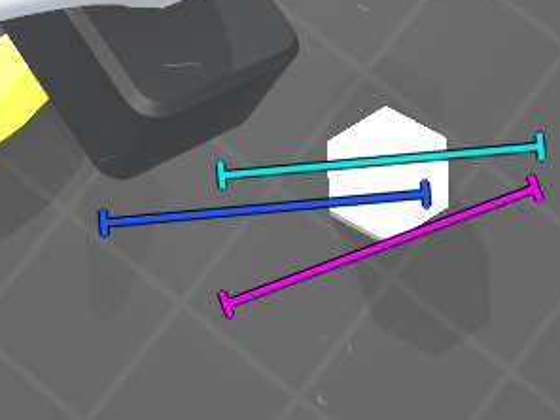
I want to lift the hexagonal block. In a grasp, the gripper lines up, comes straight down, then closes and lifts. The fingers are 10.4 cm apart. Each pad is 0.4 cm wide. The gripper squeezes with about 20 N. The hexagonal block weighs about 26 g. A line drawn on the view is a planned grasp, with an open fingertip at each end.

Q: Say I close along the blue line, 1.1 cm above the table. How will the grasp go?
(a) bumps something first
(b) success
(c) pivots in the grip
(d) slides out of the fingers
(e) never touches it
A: a
